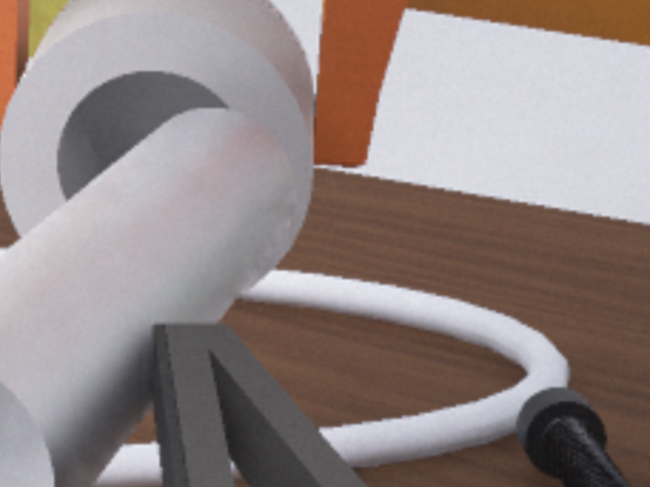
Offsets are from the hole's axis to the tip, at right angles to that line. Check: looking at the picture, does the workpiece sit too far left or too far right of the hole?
Too far right
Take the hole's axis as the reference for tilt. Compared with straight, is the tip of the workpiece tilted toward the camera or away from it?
The tip is tilted 3° away from the camera.
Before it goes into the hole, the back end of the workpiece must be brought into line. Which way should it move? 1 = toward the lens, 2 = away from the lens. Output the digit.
2
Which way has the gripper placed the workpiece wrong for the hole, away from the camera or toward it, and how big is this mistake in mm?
Toward the camera, 1.4 mm.
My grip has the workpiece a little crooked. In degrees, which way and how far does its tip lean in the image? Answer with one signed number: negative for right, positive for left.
-11°
